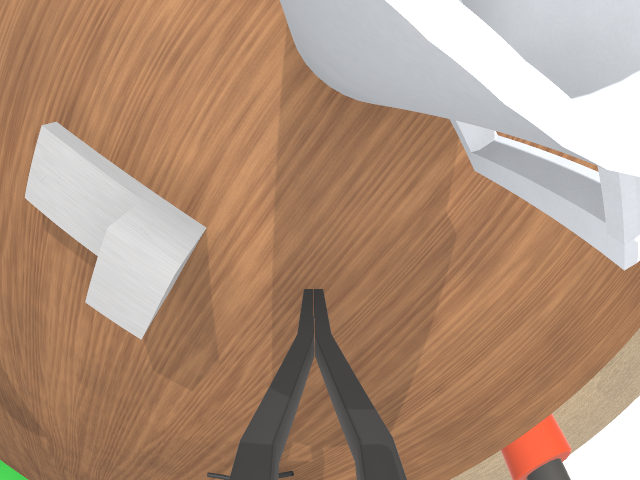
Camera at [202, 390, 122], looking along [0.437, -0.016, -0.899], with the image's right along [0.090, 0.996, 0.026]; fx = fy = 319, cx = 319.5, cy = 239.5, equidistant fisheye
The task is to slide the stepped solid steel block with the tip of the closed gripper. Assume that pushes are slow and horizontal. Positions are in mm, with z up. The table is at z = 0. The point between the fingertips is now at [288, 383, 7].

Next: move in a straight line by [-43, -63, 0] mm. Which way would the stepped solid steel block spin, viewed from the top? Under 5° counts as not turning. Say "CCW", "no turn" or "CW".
CCW
